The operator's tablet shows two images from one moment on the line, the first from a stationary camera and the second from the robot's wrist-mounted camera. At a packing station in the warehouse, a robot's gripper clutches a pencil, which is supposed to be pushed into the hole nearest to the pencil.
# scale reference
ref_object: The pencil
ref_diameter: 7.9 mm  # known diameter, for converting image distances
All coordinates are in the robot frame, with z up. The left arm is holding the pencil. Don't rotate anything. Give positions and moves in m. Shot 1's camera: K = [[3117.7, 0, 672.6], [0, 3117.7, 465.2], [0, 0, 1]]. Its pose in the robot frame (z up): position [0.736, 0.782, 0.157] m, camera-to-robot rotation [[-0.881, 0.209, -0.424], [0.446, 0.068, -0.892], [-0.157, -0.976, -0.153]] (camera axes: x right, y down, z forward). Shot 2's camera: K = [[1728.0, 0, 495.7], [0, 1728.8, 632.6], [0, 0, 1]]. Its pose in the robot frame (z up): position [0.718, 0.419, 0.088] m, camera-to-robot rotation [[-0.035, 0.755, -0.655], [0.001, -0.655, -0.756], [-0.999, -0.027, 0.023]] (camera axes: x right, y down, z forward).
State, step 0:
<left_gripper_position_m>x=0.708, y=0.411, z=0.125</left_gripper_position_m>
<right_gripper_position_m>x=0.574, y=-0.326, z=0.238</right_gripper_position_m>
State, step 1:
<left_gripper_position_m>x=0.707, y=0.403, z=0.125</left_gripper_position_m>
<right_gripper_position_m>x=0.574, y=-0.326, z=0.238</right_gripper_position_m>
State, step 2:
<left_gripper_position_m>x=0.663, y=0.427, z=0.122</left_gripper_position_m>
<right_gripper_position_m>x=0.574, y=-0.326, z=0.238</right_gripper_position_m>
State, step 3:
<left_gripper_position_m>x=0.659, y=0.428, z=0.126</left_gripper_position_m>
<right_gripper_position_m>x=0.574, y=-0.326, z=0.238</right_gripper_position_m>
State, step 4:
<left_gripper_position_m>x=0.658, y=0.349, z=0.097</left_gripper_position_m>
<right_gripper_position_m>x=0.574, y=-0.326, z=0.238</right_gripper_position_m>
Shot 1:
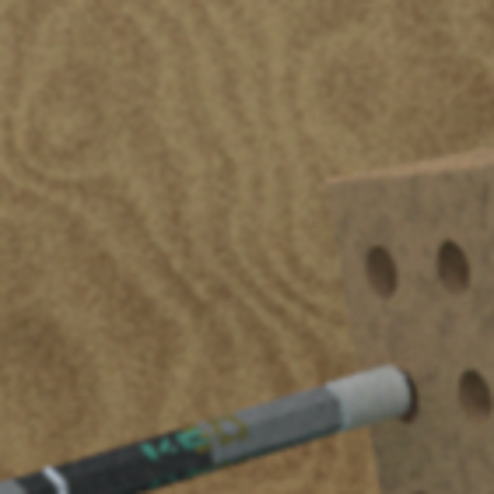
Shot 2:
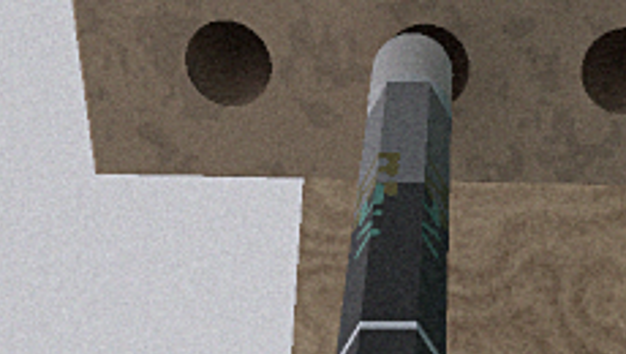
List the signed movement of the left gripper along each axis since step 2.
x=-0.005, y=-0.078, z=-0.025

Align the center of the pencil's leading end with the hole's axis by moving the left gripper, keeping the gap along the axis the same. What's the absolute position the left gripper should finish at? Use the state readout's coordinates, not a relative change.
x=0.658, y=0.349, z=0.096
